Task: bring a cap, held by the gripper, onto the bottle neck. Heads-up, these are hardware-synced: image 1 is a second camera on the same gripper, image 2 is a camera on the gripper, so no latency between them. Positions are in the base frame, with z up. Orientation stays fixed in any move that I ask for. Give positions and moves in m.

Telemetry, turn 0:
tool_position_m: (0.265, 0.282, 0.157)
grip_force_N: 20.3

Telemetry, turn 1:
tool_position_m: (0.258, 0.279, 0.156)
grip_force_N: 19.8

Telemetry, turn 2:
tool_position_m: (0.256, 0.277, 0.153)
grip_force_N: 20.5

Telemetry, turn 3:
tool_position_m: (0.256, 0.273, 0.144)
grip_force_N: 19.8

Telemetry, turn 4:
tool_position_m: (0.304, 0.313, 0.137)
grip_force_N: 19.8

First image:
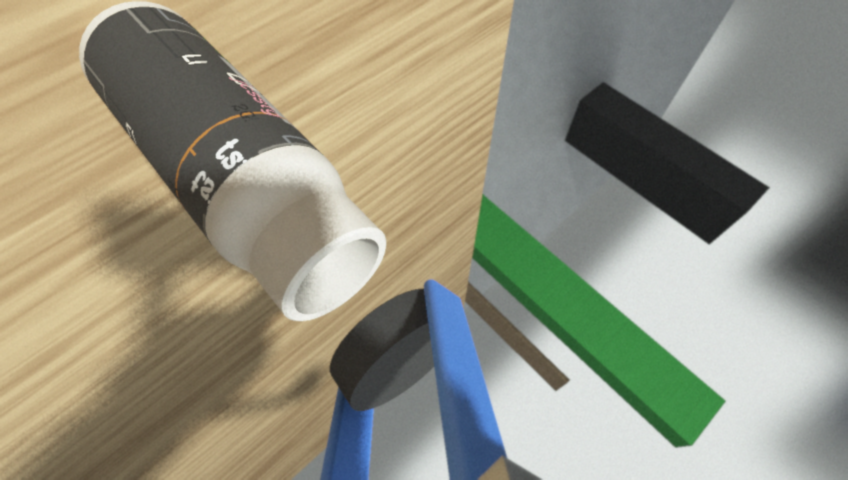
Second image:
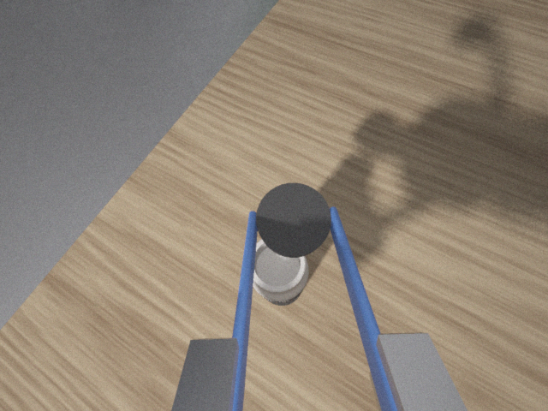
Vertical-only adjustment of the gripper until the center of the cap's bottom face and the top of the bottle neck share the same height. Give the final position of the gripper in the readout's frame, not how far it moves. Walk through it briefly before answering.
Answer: Now at (0.304, 0.313, 0.137)
Move by (0.000, 0.000, -0.015)
x: 0.304 + 0.000 = 0.304
y: 0.313 + 0.000 = 0.313
z: 0.137 - 0.015 = 0.122
Answer: (0.304, 0.313, 0.122)

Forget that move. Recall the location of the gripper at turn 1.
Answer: (0.258, 0.279, 0.156)
